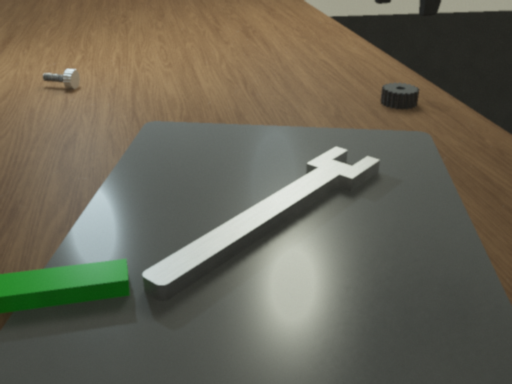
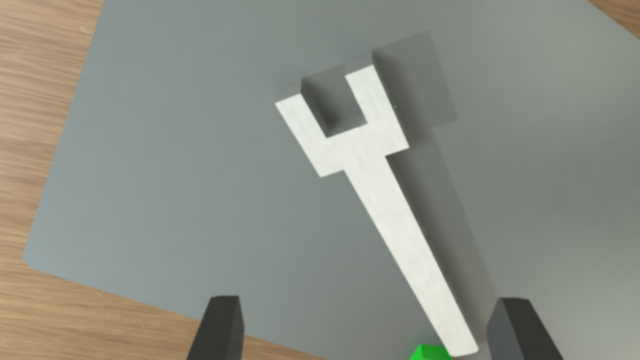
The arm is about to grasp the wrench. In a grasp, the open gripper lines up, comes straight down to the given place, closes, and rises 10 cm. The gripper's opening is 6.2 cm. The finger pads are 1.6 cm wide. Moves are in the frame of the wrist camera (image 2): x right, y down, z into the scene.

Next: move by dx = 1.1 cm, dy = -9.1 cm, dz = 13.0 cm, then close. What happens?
It swings in the fingers, since they grip too far from its center of mass.

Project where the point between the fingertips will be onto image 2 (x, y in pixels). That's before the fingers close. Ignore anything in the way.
(364, 64)

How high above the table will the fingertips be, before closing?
1.0 cm

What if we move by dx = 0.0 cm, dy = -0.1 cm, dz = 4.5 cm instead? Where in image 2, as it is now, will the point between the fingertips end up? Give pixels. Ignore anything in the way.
(354, 275)

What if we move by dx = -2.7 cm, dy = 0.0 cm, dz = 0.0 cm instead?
(259, 311)
